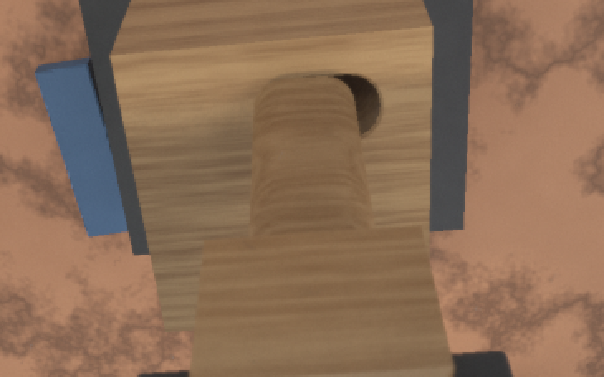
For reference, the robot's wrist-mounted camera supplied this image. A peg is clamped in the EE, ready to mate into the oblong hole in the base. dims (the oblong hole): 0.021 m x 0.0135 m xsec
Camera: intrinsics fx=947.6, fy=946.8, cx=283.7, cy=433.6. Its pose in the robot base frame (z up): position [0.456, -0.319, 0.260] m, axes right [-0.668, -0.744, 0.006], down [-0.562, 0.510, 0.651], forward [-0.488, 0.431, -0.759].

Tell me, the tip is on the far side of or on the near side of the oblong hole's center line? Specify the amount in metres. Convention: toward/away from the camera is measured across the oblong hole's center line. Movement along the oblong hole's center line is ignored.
near side, 0.0024 m
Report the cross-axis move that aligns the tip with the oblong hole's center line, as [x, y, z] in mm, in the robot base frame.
[-5.0, -2.8, 0.0]
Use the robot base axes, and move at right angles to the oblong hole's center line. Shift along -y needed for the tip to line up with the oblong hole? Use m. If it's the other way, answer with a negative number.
0.0028
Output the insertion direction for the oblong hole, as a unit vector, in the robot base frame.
[0.00, 0.00, -1.00]
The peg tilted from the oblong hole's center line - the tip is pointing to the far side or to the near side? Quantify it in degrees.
near side, 1°
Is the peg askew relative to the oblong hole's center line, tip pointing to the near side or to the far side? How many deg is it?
near side, 1°
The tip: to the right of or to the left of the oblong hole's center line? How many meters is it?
left, 0.0052 m
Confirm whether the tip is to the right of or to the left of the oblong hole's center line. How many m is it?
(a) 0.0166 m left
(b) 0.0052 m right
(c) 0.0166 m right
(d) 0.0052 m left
d
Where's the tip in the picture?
(304,109)
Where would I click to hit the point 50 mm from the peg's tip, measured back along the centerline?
(311,233)
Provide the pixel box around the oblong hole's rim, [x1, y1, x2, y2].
[279, 75, 380, 142]
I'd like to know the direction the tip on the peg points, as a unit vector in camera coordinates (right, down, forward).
[-0.01, -0.66, 0.75]
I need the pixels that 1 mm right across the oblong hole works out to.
4.8
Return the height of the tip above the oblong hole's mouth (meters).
0.0045 m
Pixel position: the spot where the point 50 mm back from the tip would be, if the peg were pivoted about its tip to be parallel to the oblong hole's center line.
(311,230)
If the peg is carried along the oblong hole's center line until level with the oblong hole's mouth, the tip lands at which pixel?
(303,101)
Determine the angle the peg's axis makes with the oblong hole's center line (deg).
1°
